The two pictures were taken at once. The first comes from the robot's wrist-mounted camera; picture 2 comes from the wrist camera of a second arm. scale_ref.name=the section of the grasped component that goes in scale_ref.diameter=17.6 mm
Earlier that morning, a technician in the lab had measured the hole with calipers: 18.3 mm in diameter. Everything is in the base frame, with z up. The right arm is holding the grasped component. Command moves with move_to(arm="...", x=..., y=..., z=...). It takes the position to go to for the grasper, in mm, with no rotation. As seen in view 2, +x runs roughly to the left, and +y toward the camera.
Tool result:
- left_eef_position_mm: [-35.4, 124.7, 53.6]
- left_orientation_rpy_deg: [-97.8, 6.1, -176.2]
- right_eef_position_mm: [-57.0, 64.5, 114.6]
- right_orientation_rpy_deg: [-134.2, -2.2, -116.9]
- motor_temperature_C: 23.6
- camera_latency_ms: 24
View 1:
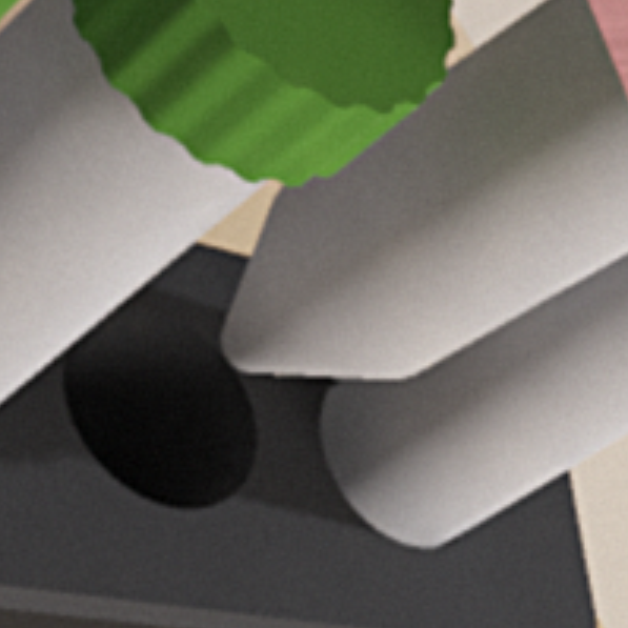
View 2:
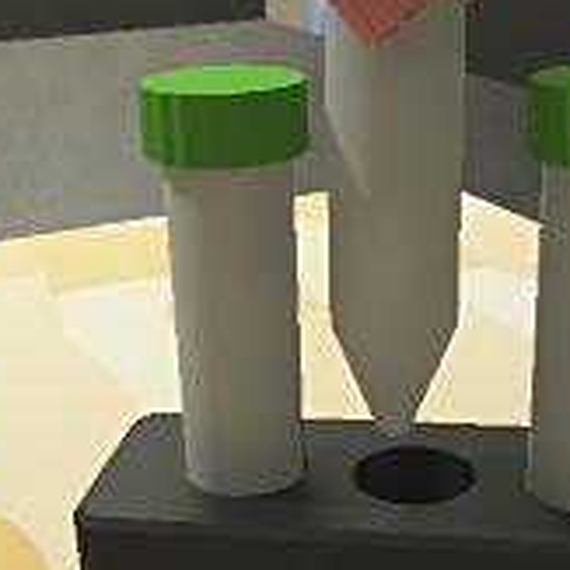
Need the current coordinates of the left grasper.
[-35.4, 124.7, 53.6]
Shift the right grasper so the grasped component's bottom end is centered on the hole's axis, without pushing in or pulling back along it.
move_to(arm="right", x=-60.0, y=62.5, z=114.6)
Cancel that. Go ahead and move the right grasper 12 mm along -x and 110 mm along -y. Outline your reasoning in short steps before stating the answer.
Now at [-57.0, 64.5, 114.6]
Move by [-12.0, -110.0, 0.0]
x: -57.0 - 12.0 = -69.0
y: 64.5 - 110.0 = -45.5
z: 114.6 + 0.0 = 114.6
Answer: move_to(arm="right", x=-69.0, y=-45.5, z=114.6)
